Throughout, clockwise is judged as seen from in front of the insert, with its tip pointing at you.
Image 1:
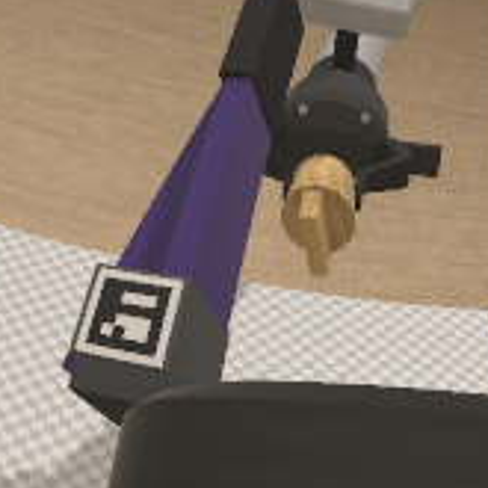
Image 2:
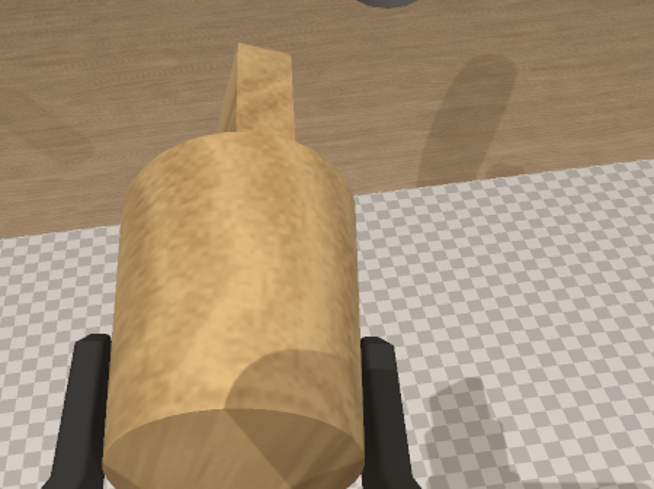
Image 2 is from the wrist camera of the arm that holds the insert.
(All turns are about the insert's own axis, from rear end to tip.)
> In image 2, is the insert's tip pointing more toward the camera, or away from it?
Away
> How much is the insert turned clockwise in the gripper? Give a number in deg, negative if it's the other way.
-12
